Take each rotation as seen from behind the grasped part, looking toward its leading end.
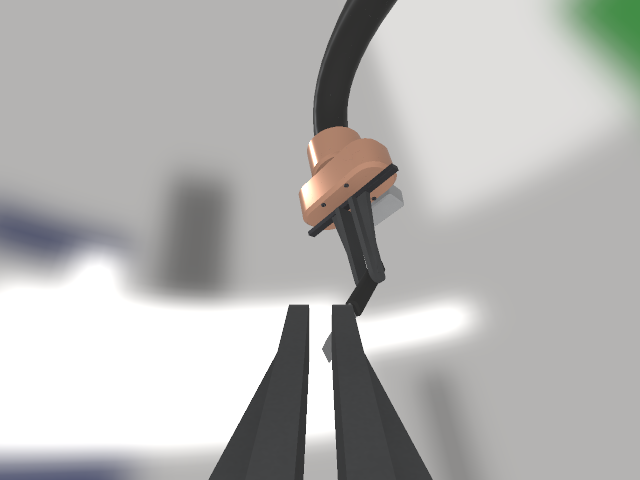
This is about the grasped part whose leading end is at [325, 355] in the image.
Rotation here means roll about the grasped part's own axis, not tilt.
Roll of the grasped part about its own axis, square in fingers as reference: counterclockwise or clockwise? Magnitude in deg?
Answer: Counterclockwise, 19 degrees
